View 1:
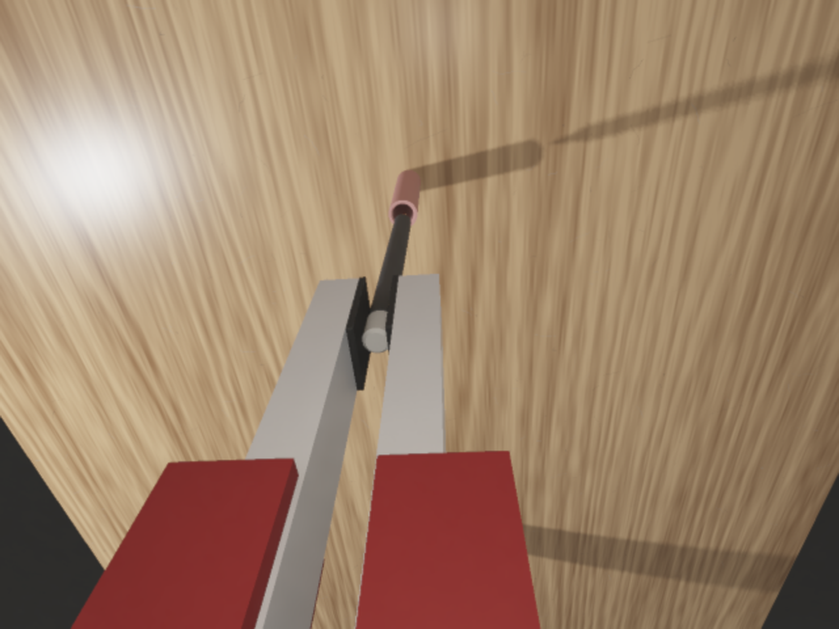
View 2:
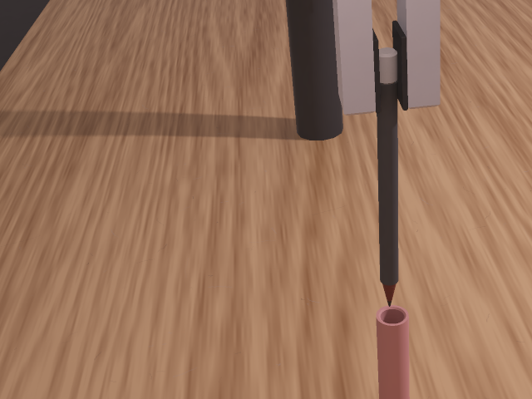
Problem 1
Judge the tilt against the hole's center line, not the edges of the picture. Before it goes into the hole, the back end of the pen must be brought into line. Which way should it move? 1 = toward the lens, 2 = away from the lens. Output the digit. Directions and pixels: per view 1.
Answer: 2
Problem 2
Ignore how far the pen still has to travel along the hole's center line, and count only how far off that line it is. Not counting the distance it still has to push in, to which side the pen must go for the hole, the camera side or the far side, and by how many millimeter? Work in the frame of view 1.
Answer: To the far side, 4 mm.
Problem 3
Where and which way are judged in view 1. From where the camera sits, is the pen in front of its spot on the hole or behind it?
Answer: in front
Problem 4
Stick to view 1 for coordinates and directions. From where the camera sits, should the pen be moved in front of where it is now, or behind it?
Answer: behind
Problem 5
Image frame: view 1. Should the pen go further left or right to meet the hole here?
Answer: left
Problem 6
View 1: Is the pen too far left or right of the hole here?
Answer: right
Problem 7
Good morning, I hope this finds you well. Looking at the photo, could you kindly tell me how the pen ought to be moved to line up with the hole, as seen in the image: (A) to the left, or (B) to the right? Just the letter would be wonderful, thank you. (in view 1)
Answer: A
